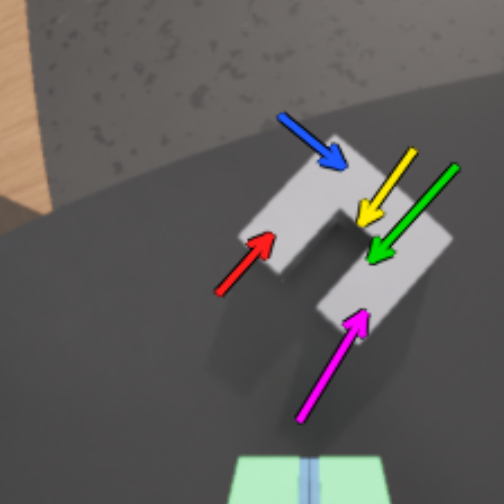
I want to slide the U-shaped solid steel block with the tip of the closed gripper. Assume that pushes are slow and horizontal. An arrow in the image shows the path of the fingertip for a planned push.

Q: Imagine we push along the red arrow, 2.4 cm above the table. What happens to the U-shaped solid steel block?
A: It slides, and turns clockwise by about 20° (seen from above).
